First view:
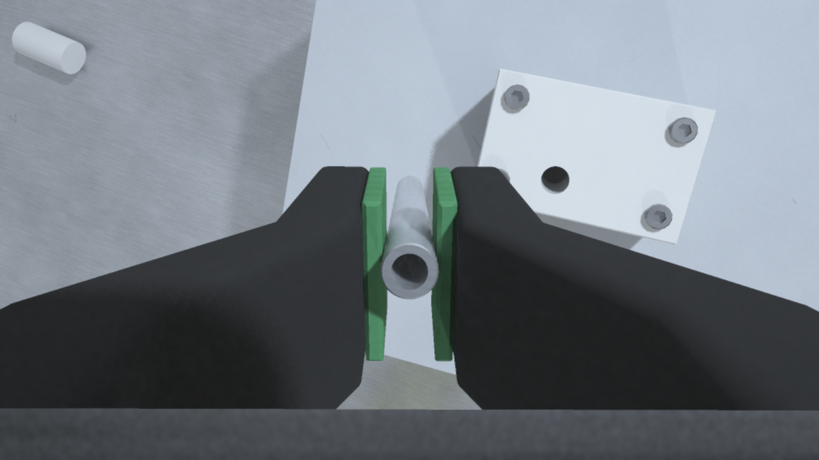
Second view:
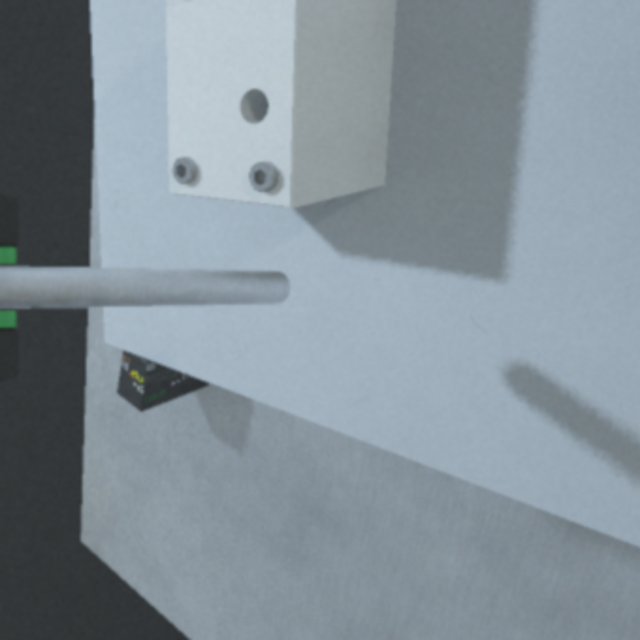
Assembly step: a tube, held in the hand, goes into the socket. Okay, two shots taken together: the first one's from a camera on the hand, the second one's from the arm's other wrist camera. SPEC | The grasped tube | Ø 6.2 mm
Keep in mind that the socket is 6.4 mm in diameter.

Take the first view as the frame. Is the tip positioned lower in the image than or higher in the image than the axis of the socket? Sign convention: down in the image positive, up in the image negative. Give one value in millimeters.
2.3
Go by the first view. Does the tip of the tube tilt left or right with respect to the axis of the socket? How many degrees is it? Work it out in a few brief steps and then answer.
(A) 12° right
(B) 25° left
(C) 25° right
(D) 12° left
Tip at x=409, y=188
50 mm back along its center line: x=409, y=222
If it were straight, that would be at x=342, y=223
The difference has a component of 65.4 px right
At about 6.1 px/mm, that's 65.4 / 6.1 = 10.7 mm
Its rear end leans asin(10.7 / 50) = 12° that way, so its tip points left
Answer: D
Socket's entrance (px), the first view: x=555, y=180
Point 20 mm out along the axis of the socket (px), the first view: x=555, y=189
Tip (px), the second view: x=275, y=287
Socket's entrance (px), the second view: x=254, y=106
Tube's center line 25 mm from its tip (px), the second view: x=173, y=287
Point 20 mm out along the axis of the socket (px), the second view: x=174, y=118
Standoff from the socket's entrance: 4.3 mm
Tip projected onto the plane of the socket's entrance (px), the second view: x=291, y=282
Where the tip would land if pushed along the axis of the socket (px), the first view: x=413, y=186
